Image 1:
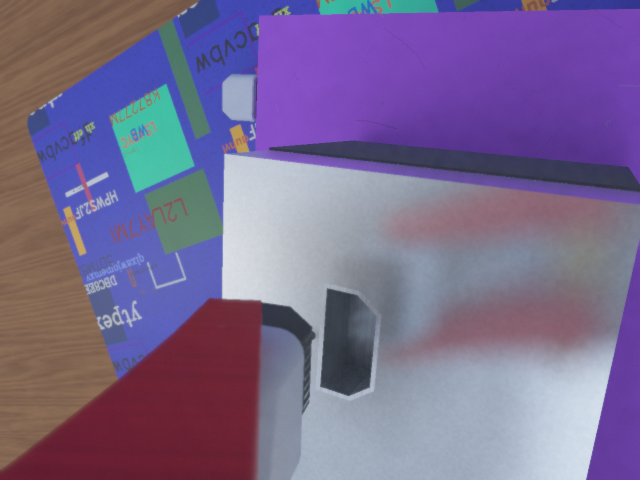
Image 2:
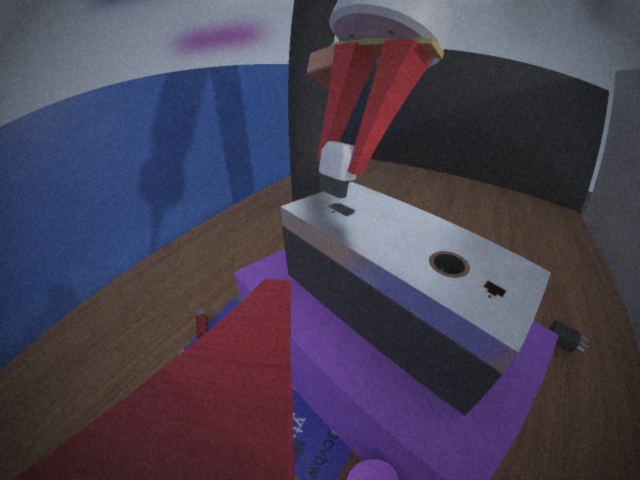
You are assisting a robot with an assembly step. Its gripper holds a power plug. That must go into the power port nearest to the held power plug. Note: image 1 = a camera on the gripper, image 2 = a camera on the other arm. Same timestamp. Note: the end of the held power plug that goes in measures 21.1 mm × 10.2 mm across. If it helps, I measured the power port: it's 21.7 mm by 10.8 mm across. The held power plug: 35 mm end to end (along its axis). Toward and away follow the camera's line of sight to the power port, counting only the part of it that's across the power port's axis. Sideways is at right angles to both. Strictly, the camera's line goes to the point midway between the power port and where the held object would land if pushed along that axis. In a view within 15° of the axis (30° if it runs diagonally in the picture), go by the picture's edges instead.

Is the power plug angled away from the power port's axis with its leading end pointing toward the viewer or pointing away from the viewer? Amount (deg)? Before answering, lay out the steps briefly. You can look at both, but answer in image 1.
Leading end at (284, 359)
10 mm back along its center line: (263, 387)
If it were straight, that would be at (252, 384)
The difference has a component of 5.2 px toward the viewer
At about 4.62 px/mm, that's 5.2 / 4.62 = 1.1 mm
Its tail end leans asin(1.1 / 10) = 6° that way, so its leading end points away from the viewer
So: Away, 6°

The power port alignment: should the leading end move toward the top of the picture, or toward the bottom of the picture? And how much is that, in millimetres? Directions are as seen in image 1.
Down, 5.5 mm

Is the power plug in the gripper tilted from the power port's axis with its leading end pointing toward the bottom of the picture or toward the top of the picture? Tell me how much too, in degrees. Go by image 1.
Up, 9°

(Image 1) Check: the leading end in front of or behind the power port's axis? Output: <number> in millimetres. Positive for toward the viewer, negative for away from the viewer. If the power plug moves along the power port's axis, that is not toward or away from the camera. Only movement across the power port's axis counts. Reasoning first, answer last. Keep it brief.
Image 1: leading end at (284, 359), power port at (347, 345)
Image 2: leading end at (334, 193), power port at (341, 208)
Let g be the gap along the axis, d the offset away from image 1's camera, and s the offset downward in image 1
s ≈ -5.5 mm
In image 1 it looks 10.3 mm out along the axis: 0.55 g + 0.83 d + 0.04 s = 10.3
In image 2 it looks 10.8 mm out along the axis: 0.9 g - 0.44 d + 0.02 s = 10.8
Solving: g = 13.8 mm, d = 3.5 mm
So: -3.5

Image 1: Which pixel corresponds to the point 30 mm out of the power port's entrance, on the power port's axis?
(264, 420)

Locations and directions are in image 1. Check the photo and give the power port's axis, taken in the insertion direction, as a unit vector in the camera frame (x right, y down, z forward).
[0.46, -0.20, 0.87]

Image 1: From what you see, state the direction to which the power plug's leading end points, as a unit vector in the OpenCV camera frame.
[0.28, -0.24, 0.93]

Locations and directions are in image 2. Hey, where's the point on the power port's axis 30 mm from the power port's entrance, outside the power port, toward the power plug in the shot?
(341, 169)

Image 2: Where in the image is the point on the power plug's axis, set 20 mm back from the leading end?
(338, 165)

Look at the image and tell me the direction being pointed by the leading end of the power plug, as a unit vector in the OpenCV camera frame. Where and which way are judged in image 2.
[-0.13, 0.88, 0.46]

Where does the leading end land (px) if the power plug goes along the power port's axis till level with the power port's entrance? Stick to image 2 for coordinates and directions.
(334, 211)

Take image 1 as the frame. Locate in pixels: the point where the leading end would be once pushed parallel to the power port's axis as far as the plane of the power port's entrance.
(319, 332)
